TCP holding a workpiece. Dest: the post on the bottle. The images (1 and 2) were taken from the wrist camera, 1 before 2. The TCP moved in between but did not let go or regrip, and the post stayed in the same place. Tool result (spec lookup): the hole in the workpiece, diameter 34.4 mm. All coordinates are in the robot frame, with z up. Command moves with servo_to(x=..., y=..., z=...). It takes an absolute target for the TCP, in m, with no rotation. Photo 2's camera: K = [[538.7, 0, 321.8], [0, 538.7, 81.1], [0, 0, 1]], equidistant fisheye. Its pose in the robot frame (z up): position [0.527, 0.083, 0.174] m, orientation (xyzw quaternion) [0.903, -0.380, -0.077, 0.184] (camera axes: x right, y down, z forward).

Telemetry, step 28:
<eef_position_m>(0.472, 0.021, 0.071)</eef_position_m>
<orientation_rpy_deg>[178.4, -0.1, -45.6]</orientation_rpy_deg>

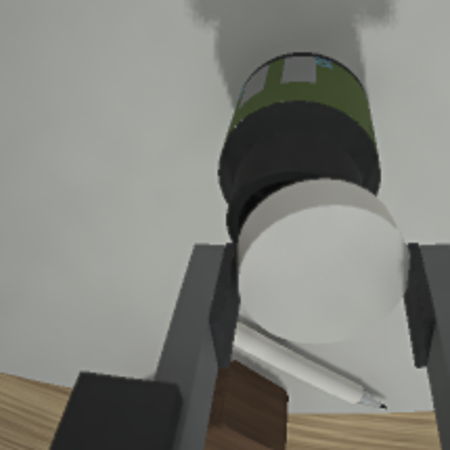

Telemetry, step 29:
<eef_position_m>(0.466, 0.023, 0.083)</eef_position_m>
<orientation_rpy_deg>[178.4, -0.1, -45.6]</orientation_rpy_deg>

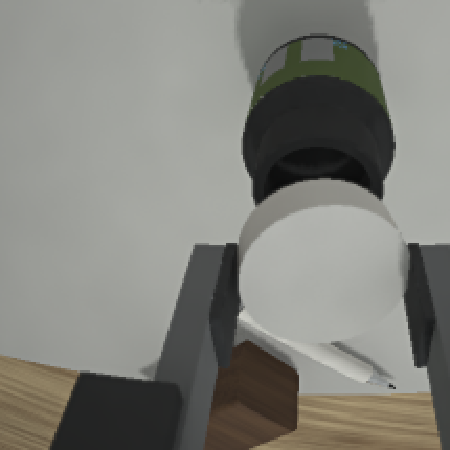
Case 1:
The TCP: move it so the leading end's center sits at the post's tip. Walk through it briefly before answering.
Now at (0.466, 0.023, 0.083)
Move by (0.003, 0.003, -0.017)
x: 0.466 + 0.003 = 0.469
y: 0.023 + 0.003 = 0.026
z: 0.083 - 0.017 = 0.066
Answer: servo_to(x=0.469, y=0.026, z=0.066)
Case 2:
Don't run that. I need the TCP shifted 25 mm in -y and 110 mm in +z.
servo_to(x=0.466, y=-0.002, z=0.193)
